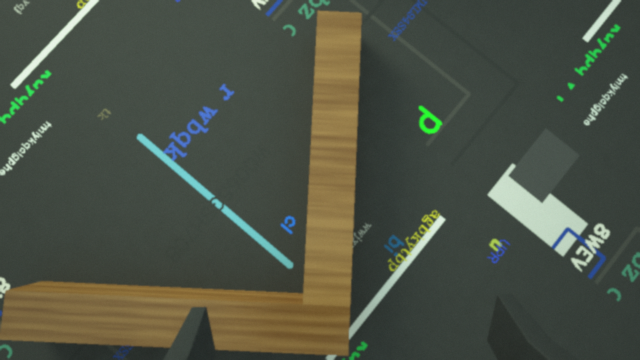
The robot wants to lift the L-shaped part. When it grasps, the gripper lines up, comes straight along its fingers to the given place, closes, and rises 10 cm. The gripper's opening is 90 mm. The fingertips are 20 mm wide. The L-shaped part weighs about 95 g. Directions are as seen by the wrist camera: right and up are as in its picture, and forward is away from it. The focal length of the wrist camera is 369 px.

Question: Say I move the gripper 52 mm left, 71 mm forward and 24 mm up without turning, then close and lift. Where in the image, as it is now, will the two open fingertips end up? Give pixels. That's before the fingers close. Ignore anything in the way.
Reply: (150, 227) and (326, 220)

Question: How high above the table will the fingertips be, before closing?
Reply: 11 mm

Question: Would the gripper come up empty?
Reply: Yes.
